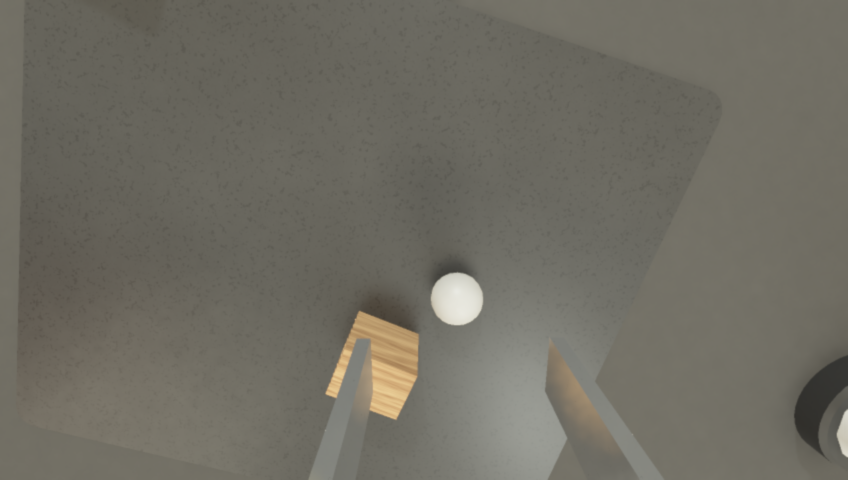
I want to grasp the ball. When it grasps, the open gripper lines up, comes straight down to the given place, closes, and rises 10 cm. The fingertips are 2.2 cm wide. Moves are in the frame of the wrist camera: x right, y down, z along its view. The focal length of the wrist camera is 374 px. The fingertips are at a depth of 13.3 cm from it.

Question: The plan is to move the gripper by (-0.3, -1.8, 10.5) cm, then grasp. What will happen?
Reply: It's held firmly, and lifts cleanly.
